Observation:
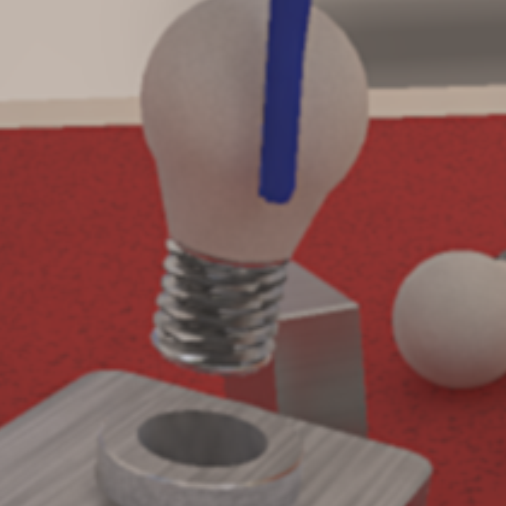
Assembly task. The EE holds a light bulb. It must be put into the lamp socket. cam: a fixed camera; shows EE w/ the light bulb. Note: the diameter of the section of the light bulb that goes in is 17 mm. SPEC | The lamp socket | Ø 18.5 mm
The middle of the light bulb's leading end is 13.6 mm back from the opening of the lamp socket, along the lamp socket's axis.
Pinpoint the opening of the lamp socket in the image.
(203, 437)
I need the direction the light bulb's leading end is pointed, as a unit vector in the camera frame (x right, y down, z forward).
[-0.22, 0.91, 0.37]
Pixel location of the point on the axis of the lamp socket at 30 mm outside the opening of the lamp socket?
(224, 238)
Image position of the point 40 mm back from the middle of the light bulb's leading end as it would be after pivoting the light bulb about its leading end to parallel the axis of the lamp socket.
(242, 67)
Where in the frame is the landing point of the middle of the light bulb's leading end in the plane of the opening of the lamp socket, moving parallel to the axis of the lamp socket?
(202, 438)
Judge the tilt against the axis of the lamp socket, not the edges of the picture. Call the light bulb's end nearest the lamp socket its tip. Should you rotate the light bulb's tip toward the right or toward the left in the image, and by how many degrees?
Toward the right, 4°
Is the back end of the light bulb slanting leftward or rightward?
It slants rightward.
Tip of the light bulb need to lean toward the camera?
Yes
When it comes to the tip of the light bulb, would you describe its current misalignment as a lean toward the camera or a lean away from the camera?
Away
